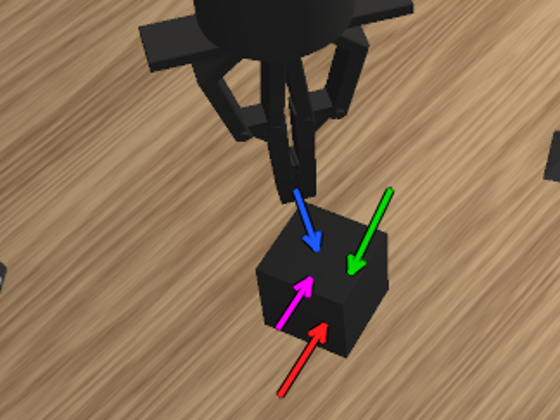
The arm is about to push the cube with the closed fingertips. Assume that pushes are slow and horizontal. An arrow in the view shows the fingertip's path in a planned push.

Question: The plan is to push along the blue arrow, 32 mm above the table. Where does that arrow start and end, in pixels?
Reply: From (296, 191) to (316, 248)

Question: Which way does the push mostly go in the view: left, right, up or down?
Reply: down

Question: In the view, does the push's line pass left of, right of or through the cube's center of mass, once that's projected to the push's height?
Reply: Through it

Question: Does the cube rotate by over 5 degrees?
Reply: No.
